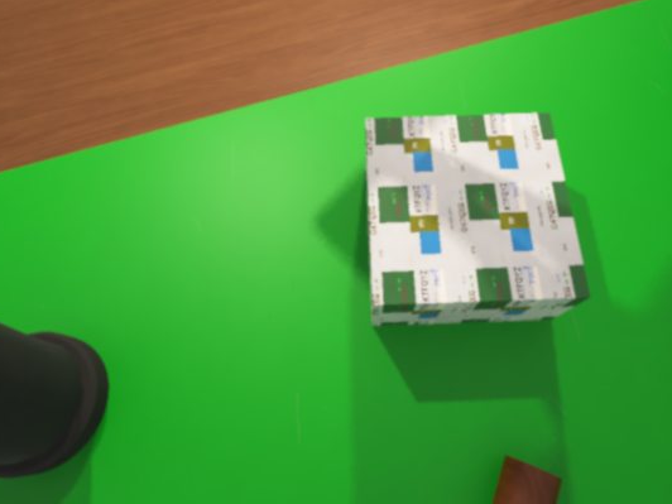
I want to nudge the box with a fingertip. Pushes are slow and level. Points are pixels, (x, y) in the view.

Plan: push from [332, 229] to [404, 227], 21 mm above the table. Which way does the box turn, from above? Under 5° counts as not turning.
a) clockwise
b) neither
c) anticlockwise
b
